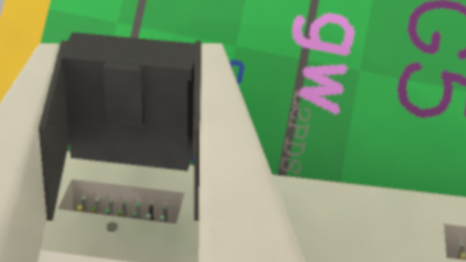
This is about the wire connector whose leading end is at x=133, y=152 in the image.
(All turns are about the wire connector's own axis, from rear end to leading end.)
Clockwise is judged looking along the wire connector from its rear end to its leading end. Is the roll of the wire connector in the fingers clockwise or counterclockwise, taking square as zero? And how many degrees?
Clockwise, 9.7°

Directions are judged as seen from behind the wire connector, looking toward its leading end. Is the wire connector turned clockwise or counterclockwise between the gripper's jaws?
Clockwise

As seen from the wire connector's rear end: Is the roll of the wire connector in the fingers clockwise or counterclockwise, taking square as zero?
Clockwise

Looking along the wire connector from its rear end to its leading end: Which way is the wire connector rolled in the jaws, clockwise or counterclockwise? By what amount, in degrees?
Clockwise, 9.7°
